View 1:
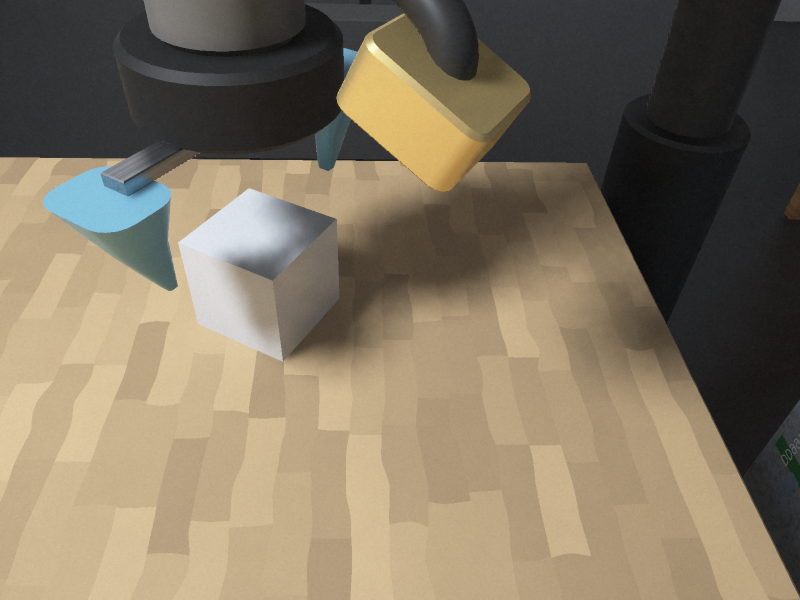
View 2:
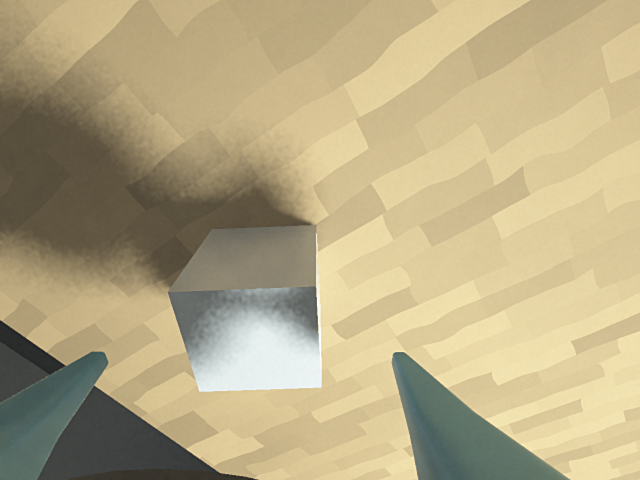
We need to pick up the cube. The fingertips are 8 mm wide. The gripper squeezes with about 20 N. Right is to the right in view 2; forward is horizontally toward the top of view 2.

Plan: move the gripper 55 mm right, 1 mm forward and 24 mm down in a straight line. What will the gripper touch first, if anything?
The cube
